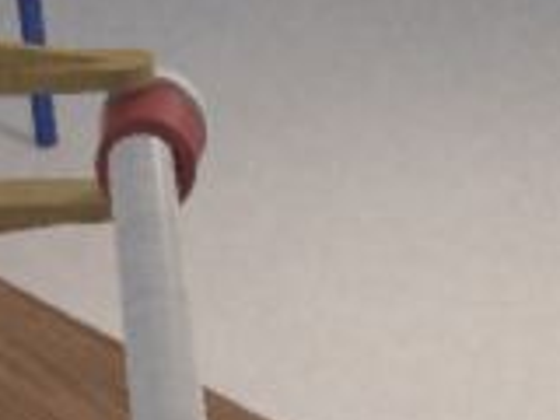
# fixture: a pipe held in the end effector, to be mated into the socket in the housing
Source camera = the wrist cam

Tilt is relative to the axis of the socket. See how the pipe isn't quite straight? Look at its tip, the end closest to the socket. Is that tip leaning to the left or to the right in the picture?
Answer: Left
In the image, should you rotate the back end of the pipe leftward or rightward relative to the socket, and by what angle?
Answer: Leftward, 13°
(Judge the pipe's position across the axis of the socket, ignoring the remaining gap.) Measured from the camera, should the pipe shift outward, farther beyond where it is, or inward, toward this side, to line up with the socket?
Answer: Outward
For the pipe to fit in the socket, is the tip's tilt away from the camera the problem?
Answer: No
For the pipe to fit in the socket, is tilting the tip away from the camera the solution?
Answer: Yes
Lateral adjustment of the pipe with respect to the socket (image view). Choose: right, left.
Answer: Right
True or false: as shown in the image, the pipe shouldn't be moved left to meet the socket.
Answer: True
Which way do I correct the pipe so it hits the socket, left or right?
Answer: right
